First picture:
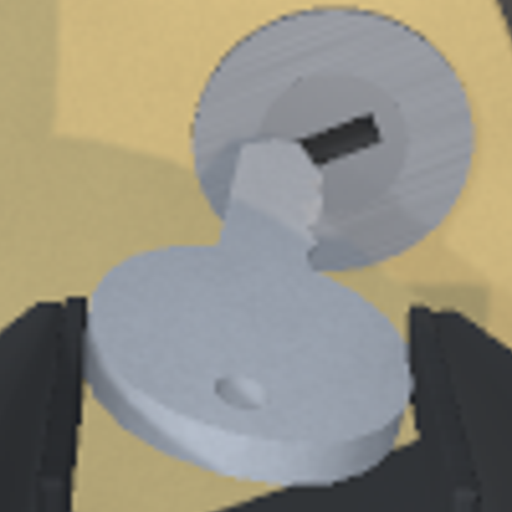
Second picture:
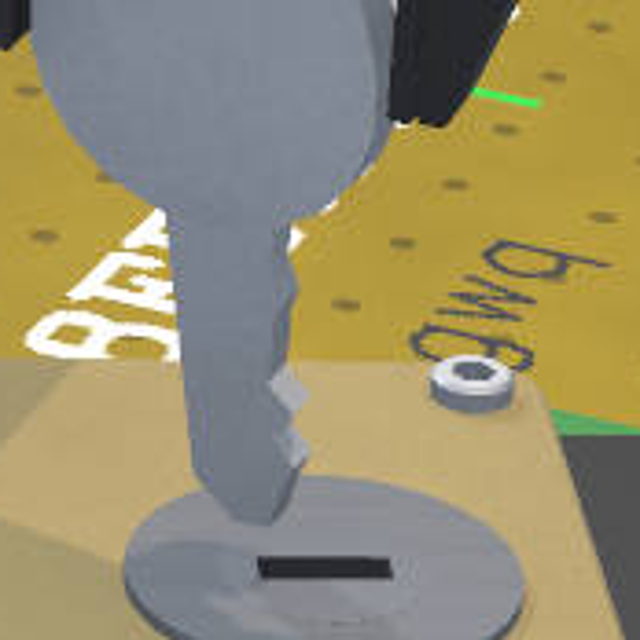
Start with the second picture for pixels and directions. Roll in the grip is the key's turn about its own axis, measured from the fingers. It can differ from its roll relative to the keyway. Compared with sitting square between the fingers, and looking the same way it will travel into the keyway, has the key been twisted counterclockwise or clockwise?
clockwise

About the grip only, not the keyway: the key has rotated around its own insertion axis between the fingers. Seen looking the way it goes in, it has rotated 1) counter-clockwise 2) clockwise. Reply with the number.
2

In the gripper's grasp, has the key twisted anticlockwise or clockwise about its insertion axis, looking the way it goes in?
Clockwise

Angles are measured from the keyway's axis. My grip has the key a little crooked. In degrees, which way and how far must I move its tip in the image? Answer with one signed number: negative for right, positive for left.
8°

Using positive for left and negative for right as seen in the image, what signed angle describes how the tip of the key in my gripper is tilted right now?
-8°

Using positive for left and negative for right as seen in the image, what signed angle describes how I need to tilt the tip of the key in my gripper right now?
8°

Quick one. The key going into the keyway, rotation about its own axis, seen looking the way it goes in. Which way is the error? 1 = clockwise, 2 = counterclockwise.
1

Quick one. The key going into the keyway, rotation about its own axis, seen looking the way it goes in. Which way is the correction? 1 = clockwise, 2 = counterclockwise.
2

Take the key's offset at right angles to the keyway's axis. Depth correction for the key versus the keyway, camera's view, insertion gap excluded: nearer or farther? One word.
nearer

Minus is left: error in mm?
-4.4 mm

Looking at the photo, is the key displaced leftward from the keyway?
Yes
